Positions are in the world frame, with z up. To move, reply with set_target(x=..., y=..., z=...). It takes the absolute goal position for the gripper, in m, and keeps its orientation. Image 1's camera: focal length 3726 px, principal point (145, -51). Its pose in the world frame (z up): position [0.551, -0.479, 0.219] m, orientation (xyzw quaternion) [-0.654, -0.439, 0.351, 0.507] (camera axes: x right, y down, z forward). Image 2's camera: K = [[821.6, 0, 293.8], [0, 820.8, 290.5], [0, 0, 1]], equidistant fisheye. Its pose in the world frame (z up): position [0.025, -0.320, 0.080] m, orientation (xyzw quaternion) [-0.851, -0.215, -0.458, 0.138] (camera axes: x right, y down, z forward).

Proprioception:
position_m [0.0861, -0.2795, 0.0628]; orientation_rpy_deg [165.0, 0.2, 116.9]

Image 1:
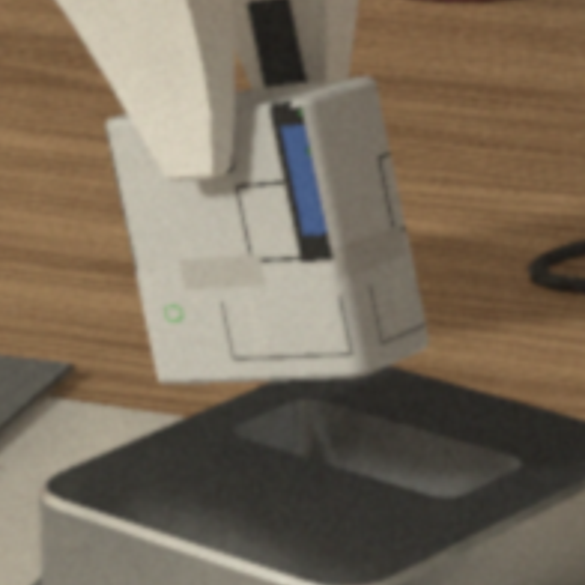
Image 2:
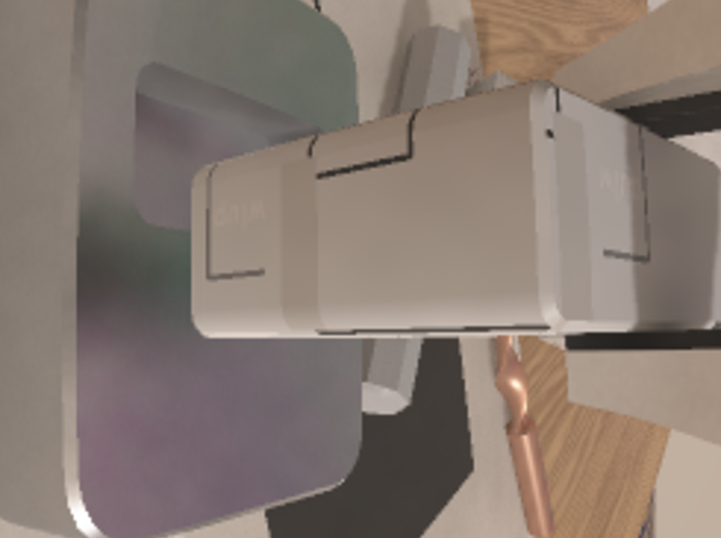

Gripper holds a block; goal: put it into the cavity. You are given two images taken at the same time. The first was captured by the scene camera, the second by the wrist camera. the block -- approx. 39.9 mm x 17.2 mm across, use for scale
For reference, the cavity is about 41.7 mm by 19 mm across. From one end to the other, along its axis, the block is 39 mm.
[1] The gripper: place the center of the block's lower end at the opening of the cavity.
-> set_target(x=0.0838, y=-0.2656, z=0.0475)
